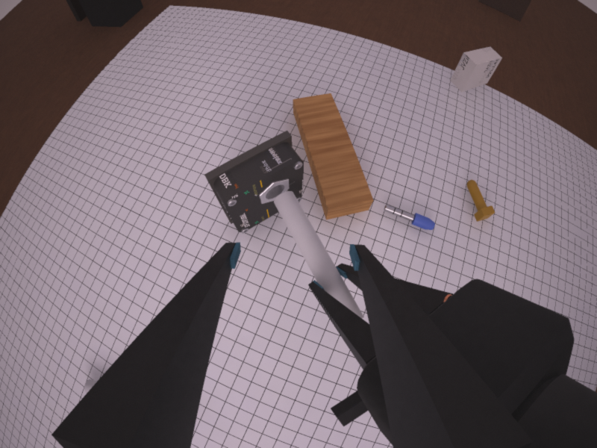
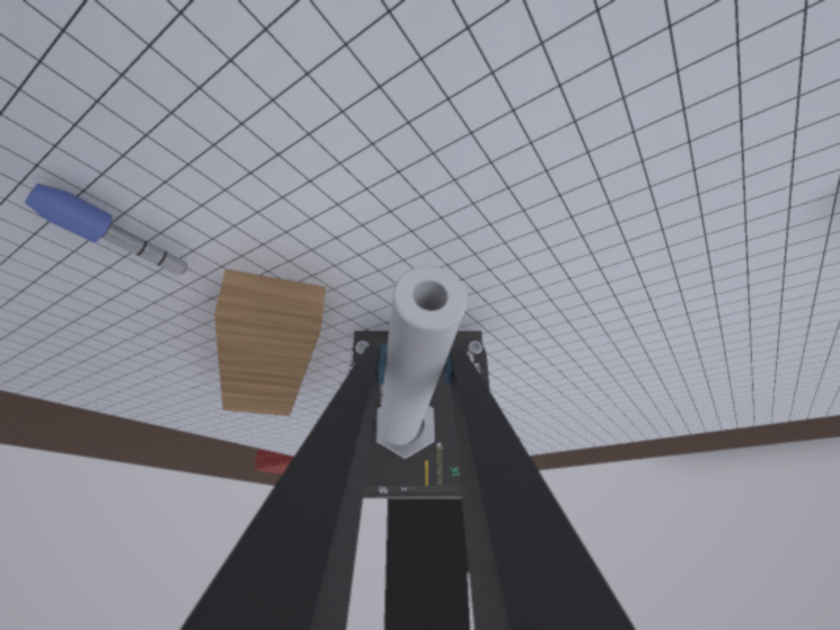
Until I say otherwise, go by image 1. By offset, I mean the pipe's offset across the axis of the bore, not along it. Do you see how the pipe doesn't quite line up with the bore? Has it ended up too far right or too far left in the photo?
It's ended up too far right.
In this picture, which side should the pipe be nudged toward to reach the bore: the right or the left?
It should be nudged toward the left.
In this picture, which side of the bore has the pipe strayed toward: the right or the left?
It has strayed toward the right.
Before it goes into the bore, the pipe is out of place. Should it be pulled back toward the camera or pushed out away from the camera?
Pushed out
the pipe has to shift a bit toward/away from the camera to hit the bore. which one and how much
away, 2.3 mm
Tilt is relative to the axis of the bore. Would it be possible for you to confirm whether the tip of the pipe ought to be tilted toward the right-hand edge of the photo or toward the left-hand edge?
It ought to be tilted toward the left-hand edge.
